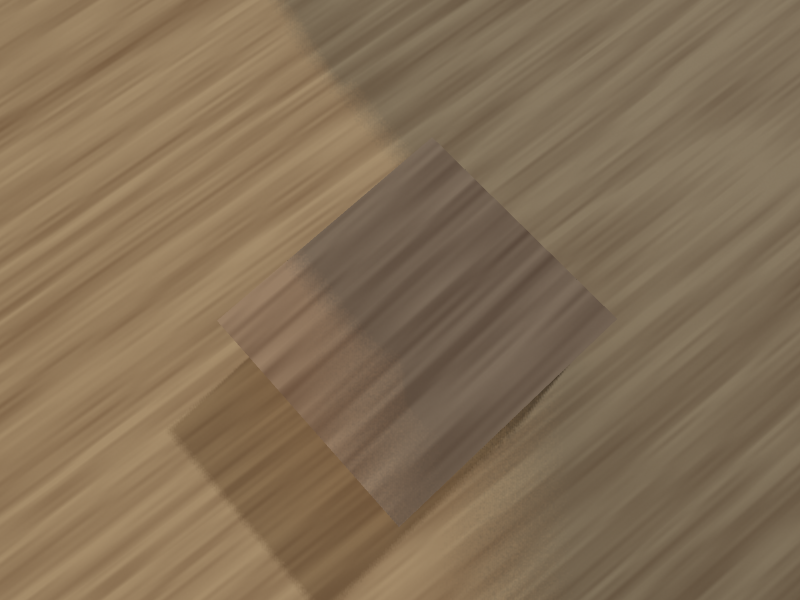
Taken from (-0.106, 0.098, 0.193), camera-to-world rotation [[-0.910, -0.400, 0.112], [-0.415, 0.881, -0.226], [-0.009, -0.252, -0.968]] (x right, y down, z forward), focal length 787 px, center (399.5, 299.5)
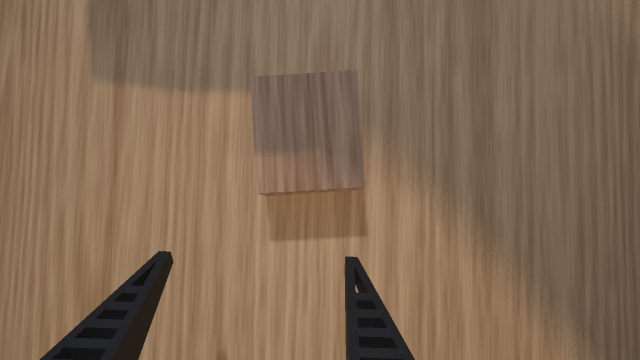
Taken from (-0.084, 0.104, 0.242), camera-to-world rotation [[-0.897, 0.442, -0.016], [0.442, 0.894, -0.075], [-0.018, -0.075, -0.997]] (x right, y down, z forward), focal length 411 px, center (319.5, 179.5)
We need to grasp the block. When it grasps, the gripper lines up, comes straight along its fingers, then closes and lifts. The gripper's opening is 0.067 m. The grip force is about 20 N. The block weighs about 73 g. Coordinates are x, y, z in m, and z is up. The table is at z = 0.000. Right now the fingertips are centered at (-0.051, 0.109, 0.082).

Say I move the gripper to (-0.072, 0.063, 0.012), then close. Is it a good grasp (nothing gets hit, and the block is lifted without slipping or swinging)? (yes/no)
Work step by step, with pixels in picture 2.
Open fingertips: (218, 153) and (336, 156)
Their height above the table: 0.012 m
Way in: a finger hits the block at (336, 188).
Answer: no

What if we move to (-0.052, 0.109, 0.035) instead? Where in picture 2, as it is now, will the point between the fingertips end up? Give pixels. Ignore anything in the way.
(274, 247)

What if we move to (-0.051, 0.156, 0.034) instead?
(315, 333)

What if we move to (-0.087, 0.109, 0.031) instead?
(337, 216)

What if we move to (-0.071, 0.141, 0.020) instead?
(336, 283)
